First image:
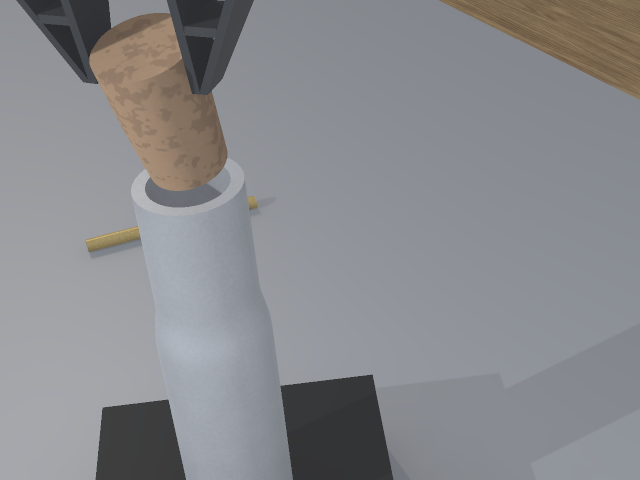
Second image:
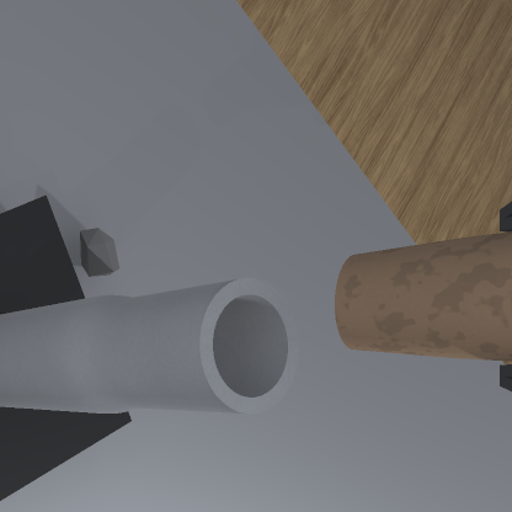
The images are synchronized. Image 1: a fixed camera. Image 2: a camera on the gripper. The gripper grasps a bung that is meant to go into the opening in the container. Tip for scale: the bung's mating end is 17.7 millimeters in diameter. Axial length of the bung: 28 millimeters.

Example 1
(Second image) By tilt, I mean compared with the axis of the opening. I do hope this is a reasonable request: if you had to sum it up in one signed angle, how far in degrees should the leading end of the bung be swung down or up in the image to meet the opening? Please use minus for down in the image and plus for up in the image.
-4°
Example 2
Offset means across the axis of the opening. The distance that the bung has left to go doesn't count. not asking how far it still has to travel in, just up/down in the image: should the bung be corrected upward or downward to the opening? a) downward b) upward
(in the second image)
a
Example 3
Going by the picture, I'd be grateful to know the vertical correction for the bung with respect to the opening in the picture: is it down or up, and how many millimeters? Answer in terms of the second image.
Down, 6 mm
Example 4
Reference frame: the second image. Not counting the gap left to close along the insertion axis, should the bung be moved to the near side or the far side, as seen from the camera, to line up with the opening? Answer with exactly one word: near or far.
near
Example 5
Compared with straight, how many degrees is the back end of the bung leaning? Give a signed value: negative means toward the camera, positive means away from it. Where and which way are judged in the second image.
+13°
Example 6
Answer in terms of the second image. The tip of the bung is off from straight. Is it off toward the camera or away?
toward
